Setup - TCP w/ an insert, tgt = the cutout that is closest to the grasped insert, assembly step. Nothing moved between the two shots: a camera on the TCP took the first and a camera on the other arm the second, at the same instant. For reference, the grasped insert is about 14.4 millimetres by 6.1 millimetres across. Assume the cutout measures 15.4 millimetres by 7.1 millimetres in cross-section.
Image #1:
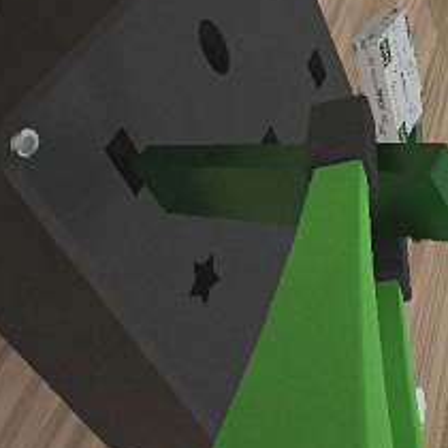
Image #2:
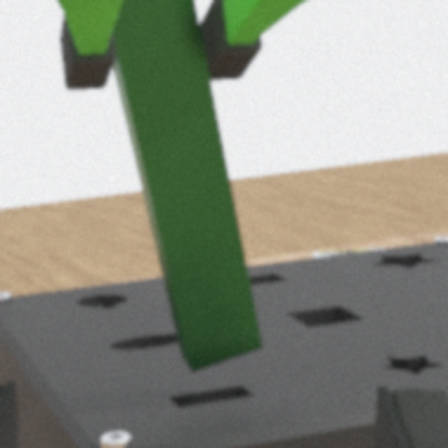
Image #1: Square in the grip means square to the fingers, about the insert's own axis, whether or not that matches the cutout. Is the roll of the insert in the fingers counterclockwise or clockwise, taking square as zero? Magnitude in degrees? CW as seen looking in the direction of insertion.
Counterclockwise, 7 deg
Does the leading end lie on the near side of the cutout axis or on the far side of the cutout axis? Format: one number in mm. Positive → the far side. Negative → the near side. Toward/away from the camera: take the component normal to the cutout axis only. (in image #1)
-0.7
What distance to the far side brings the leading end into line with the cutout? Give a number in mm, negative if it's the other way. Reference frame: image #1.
0.7
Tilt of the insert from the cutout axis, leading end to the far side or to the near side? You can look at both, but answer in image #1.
Far side
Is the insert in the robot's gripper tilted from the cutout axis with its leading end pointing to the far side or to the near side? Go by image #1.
Far side
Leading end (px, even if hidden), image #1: (156,178)
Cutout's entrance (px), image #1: (128,162)
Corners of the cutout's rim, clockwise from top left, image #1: (122,126), (151,173), (135,197), (103,149)
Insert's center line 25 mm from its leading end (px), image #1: (227,182)
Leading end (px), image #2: (222,354)
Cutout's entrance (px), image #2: (211,396)
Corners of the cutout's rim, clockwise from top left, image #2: (167,397), (241,385), (254,395), (179,408)
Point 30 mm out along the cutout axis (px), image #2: (203,243)
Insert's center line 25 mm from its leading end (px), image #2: (197,237)
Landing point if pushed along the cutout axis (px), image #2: (224,399)
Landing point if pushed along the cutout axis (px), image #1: (124,177)
